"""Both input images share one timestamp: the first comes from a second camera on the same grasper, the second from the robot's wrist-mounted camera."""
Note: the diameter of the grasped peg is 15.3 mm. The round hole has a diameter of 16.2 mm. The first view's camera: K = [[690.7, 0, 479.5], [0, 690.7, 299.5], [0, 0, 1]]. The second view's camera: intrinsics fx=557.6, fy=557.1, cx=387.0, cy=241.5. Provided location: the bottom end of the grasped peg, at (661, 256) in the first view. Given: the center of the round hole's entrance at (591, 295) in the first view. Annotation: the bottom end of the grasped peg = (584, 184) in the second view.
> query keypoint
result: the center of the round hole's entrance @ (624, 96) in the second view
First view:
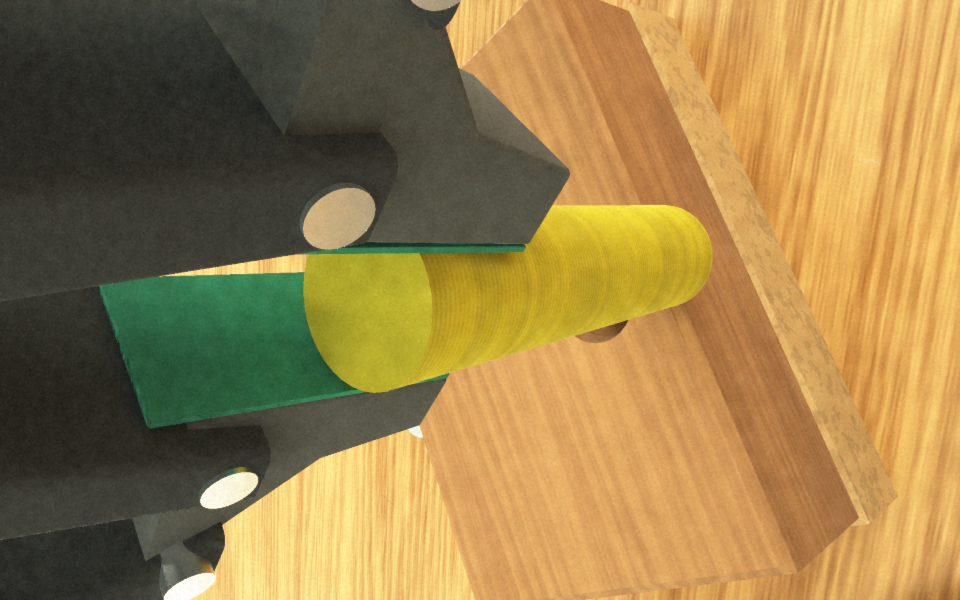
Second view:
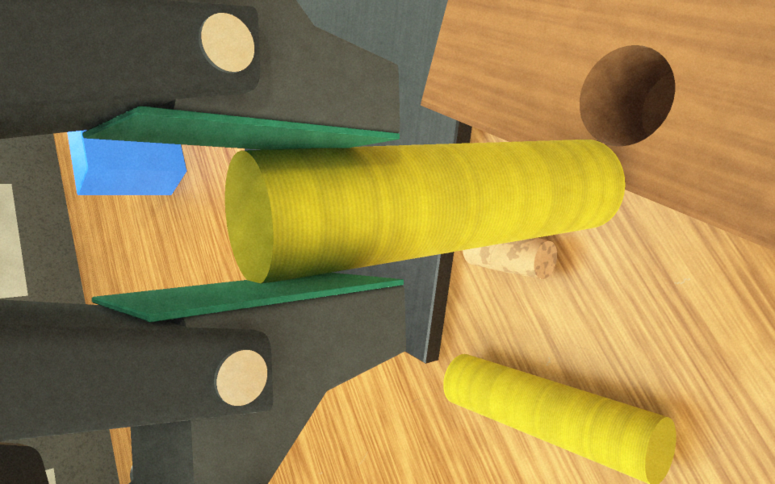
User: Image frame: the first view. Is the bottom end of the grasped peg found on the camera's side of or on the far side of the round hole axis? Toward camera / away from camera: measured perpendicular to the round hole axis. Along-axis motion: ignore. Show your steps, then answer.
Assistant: The first view: tip at (661, 256), round hole at (591, 295)
The second view: tip at (584, 184), round hole at (624, 96)
Let g be the gap along the axis, d the offset away from the first view's camera, and s the offset downward in the first view
s ≈ -5.0 mm
In the first view it looks -11.1 mm out along the axis: 0.6 g + 0.8 d + 0.03 s = -11.1
In the second view it looks 1.3 mm out along the axis: 0.48 g - 0.33 d + 0.82 s = 1.3
Solving: g = 1.2 mm, d = -14.6 mm
Final answer: camera's side
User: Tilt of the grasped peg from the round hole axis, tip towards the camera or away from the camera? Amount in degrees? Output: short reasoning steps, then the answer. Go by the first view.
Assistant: Tip at (661, 256)
50 mm back along its center line: (444, 288)
If it were straight, that would be at (395, 275)
The difference has a component of 43.0 px towards the camera
At about 6.55 px/mm, that's 43.0 / 6.55 = 6.6 mm
Its rear end leans asin(6.6 / 50) = 8° that way, so its tip points away from the camera
Final answer: away, 8 deg
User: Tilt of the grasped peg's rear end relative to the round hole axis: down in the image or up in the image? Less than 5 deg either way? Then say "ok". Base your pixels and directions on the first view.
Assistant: ok
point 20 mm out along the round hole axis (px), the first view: (509, 305)
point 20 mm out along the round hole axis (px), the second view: (554, 80)
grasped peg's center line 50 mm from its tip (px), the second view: (326, 210)
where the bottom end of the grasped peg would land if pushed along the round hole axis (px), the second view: (588, 184)
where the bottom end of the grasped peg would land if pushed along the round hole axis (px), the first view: (666, 256)
